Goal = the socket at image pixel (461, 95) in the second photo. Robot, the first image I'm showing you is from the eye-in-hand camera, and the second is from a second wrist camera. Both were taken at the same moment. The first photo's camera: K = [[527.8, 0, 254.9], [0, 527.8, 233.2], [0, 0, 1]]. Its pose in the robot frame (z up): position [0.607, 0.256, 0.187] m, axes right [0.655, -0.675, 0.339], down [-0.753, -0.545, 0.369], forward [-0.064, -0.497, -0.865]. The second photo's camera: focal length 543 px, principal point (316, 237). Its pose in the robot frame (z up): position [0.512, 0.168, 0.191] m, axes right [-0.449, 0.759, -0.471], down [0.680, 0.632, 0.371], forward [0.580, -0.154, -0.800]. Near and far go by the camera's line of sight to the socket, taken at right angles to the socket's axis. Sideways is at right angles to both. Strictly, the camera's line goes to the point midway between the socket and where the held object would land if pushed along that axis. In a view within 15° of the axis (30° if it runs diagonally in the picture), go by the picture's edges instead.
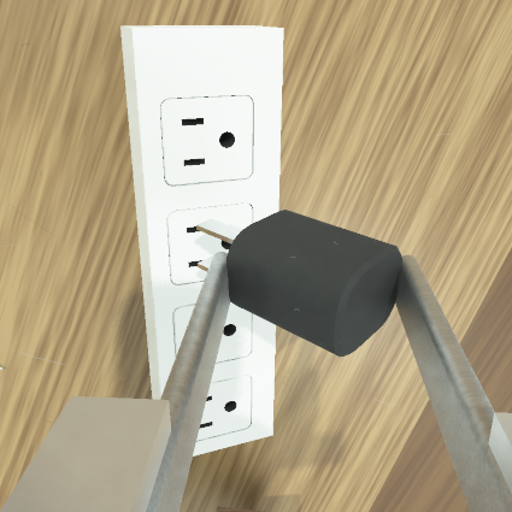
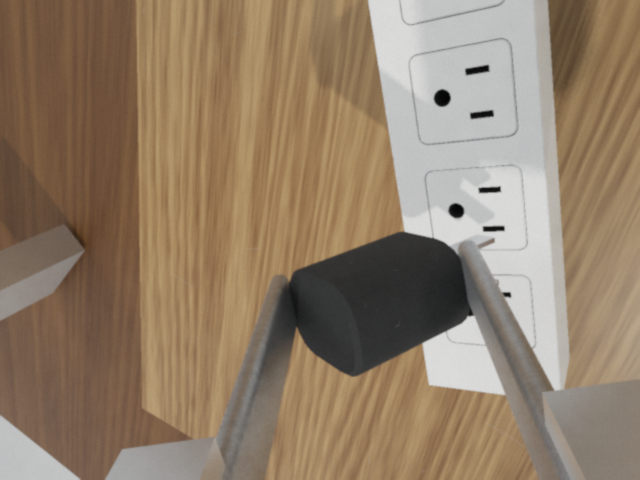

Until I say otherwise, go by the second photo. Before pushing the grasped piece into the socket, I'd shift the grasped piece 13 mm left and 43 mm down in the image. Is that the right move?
Not yet. That move goes the wrong way. Tilt the grasped piece's rear end 30° right and 4° up in the image, pivoting on its tip. Shift the grasped piece 13 mm left and 43 mm up in the image. Then slide it straight in.
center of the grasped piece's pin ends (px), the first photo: (215, 237)
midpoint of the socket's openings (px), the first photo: (214, 333)
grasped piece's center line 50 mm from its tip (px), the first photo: (356, 294)
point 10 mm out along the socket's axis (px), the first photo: (222, 348)
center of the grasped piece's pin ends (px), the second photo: (475, 255)
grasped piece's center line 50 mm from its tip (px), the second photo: (335, 316)
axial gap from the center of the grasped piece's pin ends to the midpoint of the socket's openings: 15 mm
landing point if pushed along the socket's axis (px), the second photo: (486, 237)
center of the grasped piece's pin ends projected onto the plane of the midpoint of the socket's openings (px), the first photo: (203, 220)
